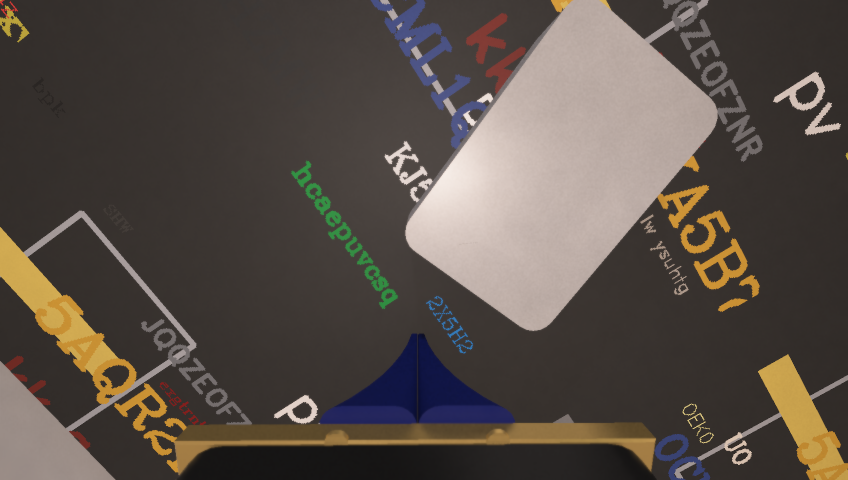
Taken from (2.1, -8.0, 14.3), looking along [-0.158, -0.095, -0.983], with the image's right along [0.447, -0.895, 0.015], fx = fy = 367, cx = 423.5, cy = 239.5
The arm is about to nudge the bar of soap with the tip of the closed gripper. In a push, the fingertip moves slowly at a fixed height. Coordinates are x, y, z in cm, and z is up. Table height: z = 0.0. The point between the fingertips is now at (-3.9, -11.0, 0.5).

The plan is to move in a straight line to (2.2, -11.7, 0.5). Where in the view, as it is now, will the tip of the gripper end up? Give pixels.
(506, 213)

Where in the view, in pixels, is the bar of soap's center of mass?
(543, 176)

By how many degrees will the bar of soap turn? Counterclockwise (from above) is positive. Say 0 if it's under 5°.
0

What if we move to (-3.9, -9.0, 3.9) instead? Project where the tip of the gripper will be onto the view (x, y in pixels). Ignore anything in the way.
(359, 364)
